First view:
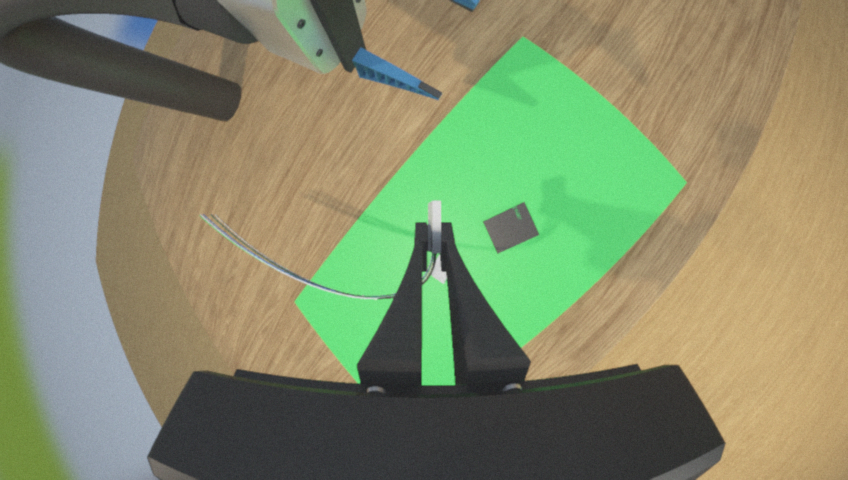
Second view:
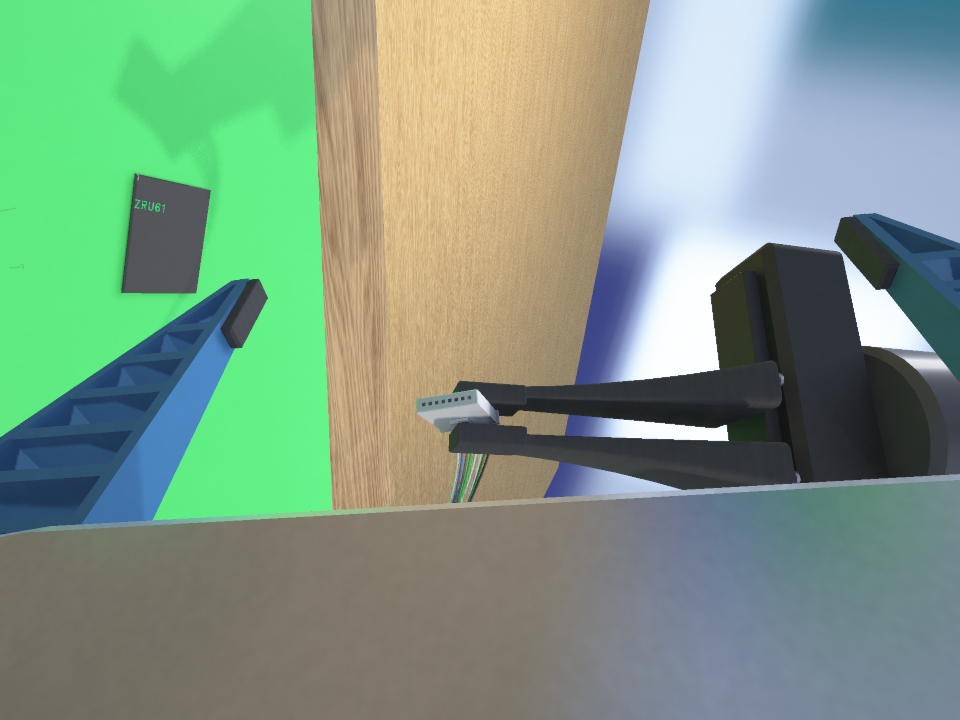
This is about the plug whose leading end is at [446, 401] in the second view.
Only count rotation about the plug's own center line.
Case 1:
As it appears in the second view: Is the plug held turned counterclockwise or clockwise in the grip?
Counterclockwise
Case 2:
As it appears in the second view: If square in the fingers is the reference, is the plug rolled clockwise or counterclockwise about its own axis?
Counterclockwise
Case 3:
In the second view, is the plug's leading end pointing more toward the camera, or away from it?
Toward
